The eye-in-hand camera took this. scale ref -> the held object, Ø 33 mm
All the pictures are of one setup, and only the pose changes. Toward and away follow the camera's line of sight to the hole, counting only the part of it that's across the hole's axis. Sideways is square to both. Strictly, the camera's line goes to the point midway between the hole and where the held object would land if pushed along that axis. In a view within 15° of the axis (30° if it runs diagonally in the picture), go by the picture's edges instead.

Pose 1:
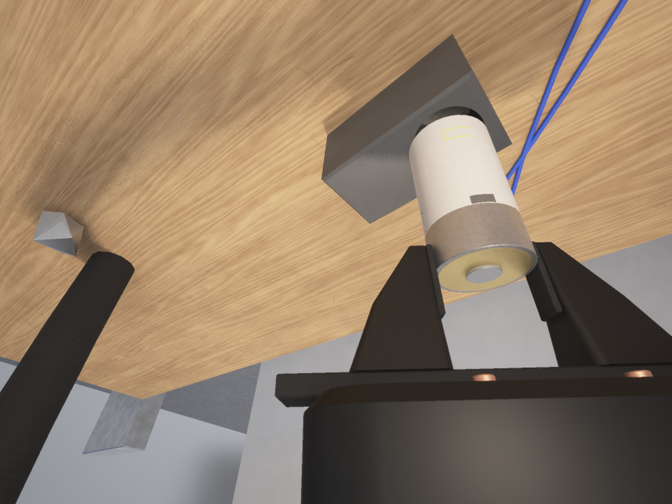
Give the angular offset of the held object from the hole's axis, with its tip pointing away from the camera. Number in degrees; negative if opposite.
-10
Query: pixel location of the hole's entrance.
(448, 139)
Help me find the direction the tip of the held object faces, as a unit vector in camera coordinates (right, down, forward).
[-0.02, -0.85, 0.53]

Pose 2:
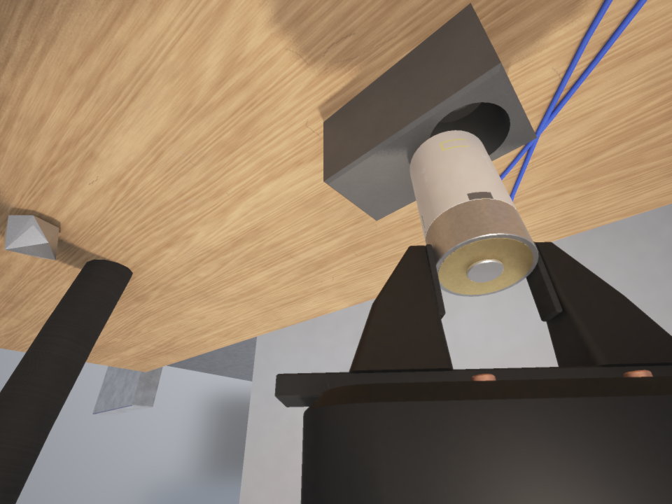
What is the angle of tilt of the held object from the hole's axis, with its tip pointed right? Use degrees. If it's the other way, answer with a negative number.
-3
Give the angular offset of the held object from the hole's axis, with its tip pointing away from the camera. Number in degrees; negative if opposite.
9
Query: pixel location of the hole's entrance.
(468, 137)
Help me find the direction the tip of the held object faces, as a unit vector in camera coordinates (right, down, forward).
[0.01, -0.75, 0.66]

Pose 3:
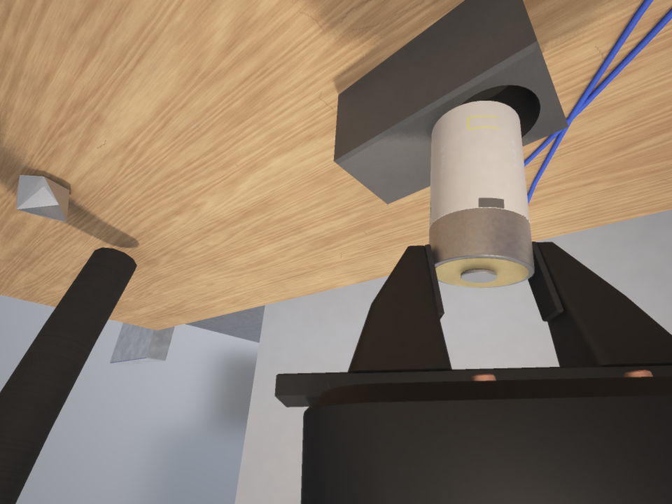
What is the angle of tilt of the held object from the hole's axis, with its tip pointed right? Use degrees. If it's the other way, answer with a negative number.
6
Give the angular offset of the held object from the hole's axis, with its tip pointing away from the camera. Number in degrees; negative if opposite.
-3
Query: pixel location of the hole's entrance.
(491, 122)
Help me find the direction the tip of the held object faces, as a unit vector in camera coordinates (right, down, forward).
[0.12, -0.92, 0.37]

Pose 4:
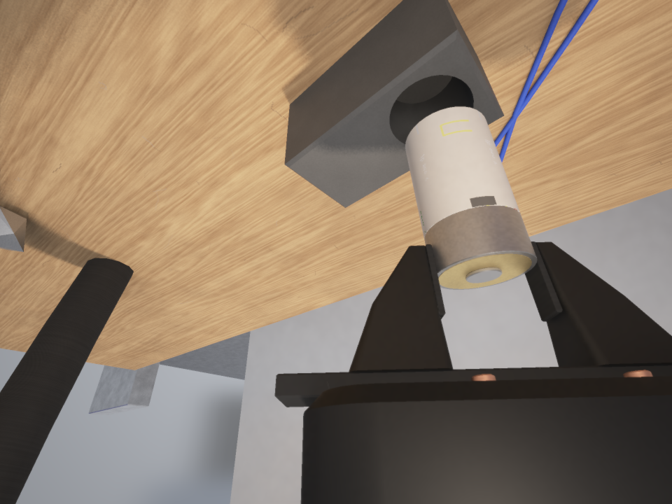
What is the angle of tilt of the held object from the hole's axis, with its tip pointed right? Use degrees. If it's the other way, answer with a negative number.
0
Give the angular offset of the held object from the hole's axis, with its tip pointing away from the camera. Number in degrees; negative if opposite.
-6
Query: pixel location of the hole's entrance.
(430, 114)
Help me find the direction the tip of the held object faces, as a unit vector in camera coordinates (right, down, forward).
[-0.07, -0.90, 0.44]

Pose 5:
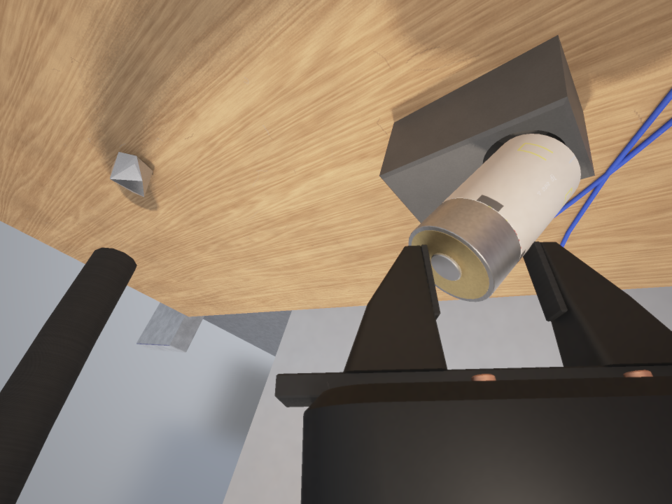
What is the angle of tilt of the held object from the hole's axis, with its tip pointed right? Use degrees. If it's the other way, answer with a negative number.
26
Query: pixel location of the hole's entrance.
(523, 161)
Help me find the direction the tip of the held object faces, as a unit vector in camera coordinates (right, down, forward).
[0.70, -0.61, 0.36]

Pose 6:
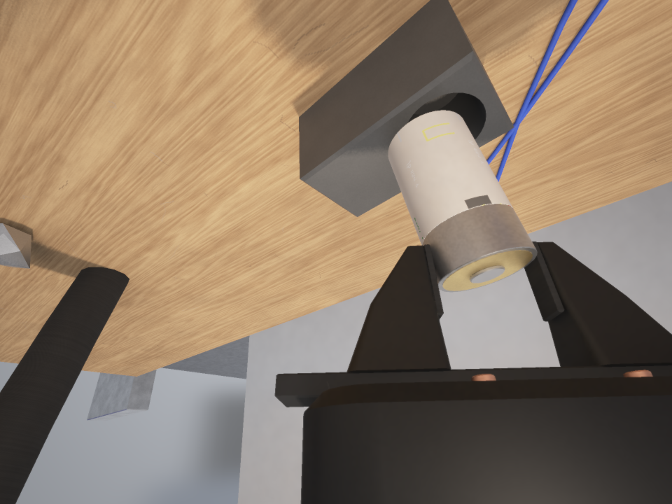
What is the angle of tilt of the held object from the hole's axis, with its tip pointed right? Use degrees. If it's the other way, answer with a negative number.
-6
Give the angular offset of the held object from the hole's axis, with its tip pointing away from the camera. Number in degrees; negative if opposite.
-7
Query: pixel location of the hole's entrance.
(444, 129)
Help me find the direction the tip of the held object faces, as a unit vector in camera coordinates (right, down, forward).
[-0.21, -0.86, 0.46]

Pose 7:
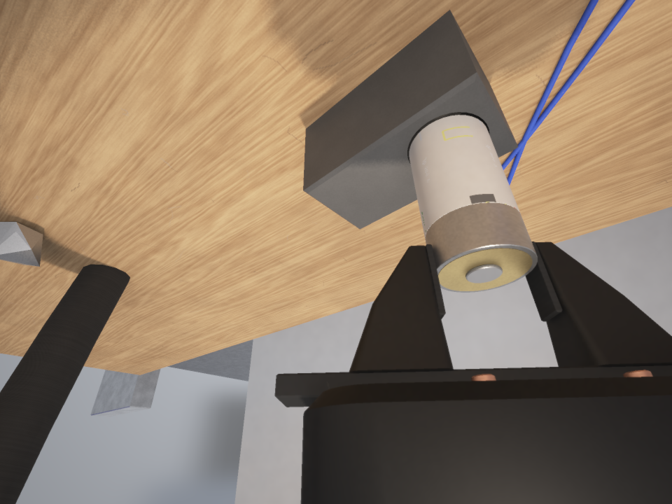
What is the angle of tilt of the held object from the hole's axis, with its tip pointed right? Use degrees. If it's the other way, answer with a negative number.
0
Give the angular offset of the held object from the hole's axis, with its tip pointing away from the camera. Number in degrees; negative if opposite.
0
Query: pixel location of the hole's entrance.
(447, 147)
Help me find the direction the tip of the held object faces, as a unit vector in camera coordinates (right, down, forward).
[-0.02, -0.85, 0.53]

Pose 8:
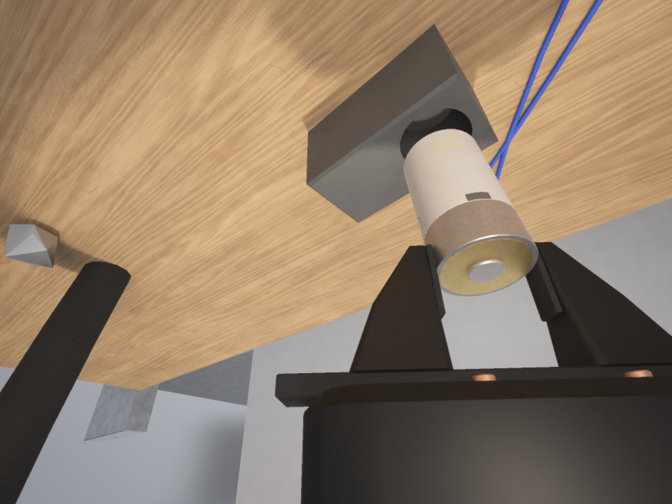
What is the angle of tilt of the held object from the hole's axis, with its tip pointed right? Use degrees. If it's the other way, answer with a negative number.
-3
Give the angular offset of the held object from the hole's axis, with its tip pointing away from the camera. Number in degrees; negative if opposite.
4
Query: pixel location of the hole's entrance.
(435, 140)
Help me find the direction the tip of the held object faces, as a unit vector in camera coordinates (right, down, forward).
[-0.04, -0.76, 0.65]
